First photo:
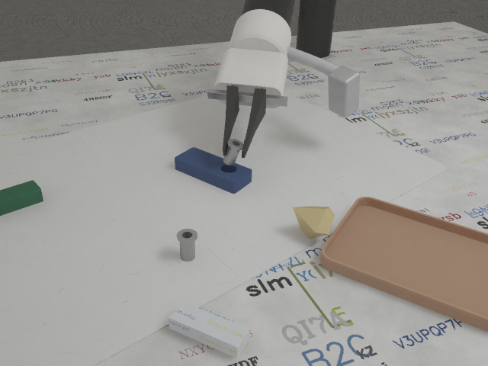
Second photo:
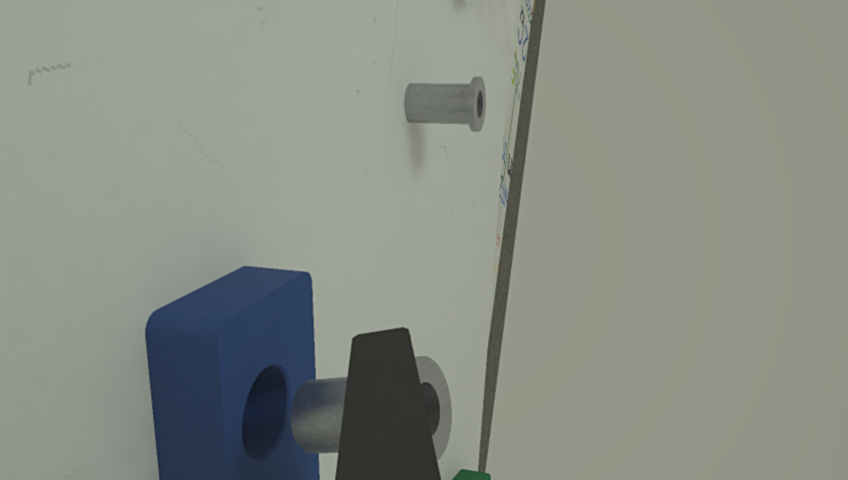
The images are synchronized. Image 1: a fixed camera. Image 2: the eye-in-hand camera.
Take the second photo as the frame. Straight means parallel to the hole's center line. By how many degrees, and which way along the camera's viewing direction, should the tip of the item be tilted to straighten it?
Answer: 15° toward the camera

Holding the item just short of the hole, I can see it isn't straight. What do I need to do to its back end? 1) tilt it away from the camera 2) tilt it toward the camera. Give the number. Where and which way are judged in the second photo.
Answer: 1

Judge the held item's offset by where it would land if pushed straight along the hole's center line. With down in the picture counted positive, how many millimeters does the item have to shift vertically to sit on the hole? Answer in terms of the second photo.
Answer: 0.6 mm

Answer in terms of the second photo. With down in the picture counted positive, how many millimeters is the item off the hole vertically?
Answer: -0.6 mm

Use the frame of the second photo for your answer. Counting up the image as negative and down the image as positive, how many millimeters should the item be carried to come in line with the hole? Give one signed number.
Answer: +0.6 mm

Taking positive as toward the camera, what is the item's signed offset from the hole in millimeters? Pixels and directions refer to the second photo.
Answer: -0.7 mm

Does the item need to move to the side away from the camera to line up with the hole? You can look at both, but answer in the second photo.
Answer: No

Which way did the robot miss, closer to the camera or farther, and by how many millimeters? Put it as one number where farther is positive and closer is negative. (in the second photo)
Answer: +0.7 mm

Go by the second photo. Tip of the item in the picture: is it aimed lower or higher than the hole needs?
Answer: lower

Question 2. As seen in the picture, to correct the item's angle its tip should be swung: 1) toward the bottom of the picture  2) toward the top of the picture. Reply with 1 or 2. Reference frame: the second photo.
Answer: 2

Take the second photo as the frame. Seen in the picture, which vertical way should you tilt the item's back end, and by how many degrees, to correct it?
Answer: Down, 10°
